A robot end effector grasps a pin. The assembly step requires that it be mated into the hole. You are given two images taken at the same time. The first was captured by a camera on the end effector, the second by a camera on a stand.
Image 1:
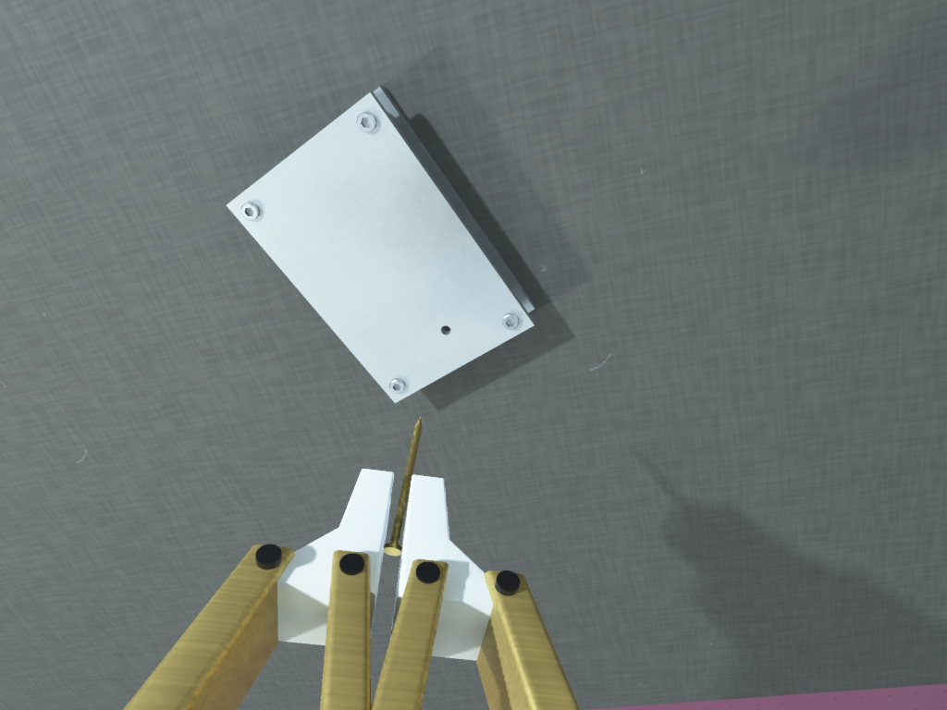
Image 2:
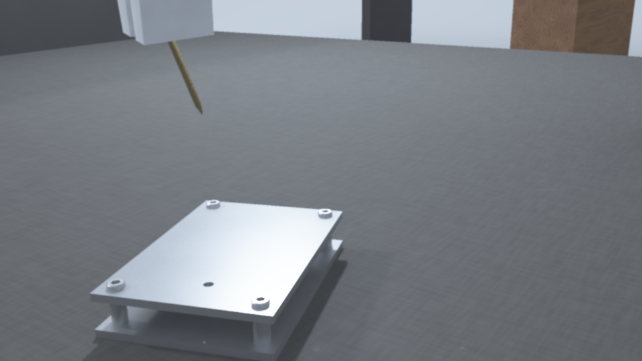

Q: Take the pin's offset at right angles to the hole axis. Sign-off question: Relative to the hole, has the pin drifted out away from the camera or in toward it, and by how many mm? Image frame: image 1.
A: In toward the camera, 1.8 mm

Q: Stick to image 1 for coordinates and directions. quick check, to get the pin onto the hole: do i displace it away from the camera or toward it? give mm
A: away from the camera, 1.8 mm

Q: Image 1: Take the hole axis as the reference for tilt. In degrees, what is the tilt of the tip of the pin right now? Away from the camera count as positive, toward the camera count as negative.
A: -19°
